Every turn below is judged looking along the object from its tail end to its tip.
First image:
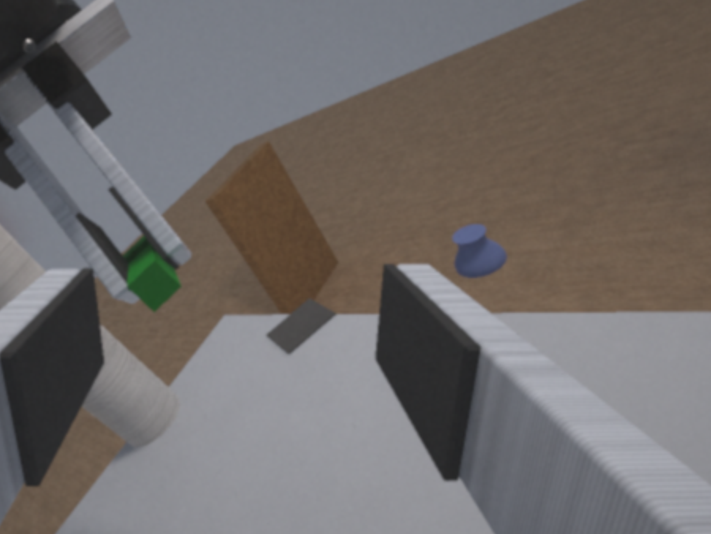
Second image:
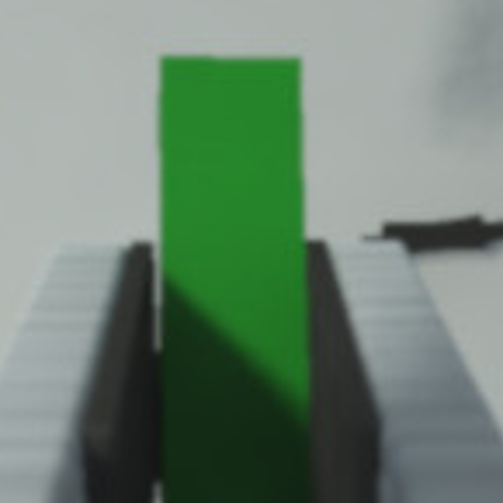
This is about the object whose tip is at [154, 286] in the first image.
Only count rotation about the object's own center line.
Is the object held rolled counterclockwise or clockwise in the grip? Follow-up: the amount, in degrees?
clockwise, 5 degrees
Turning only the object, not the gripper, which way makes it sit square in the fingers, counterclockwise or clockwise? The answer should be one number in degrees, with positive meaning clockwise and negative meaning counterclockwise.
-5
